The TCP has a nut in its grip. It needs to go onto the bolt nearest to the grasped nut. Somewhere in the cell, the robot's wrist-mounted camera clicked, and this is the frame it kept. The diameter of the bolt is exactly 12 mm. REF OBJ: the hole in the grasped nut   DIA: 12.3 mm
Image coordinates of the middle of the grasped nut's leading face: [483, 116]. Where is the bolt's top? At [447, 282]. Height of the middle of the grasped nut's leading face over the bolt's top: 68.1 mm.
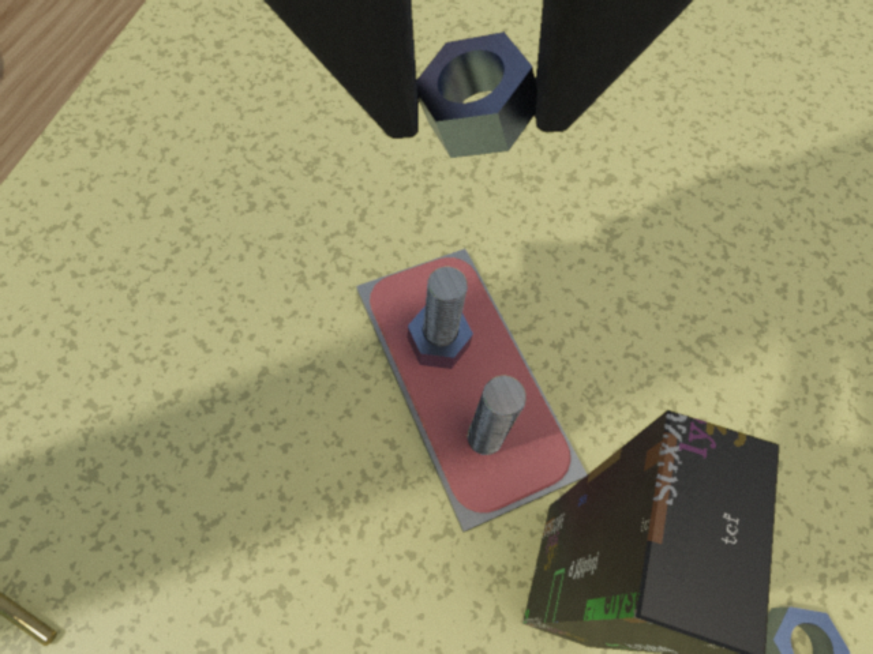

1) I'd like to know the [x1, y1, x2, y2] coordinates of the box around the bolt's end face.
[428, 265, 467, 300]
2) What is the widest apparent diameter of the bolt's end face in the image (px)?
39 px
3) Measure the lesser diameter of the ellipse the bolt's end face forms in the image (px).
34 px
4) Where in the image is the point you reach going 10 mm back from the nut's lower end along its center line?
[470, 76]
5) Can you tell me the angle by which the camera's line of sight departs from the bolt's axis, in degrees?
30°
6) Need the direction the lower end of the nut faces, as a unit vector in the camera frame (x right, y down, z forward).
[0.30, 0.41, 0.86]
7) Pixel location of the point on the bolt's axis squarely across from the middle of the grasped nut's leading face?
[475, 107]
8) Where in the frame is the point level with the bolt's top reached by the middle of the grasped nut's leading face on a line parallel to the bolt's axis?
[453, 289]
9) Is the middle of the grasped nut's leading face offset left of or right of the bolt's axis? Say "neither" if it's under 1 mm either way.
Right
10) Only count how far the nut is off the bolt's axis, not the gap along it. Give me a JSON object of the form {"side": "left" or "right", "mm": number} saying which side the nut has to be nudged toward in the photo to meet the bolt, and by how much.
{"side": "left", "mm": 1.9}
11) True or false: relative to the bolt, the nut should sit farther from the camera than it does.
True
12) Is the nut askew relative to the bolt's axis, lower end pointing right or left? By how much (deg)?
Right, 20°
